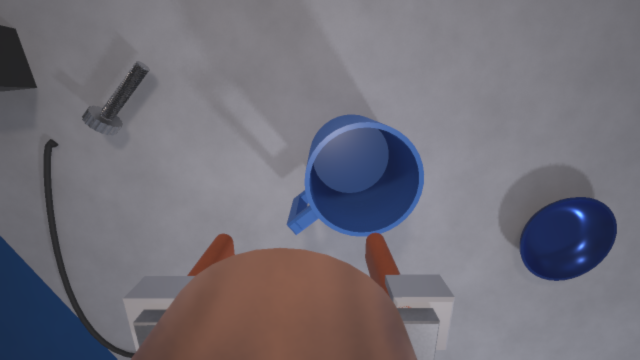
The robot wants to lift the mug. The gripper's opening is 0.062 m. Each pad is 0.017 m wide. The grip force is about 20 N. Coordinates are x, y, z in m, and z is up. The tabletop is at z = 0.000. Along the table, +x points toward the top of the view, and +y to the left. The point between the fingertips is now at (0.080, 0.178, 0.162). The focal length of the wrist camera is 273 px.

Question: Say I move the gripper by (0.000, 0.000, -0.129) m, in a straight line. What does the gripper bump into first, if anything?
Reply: The mug

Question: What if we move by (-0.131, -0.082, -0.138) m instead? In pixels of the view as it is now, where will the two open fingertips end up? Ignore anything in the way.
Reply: (358, 288) and (414, 287)

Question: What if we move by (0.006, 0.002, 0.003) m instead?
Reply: (227, 240) and (363, 240)
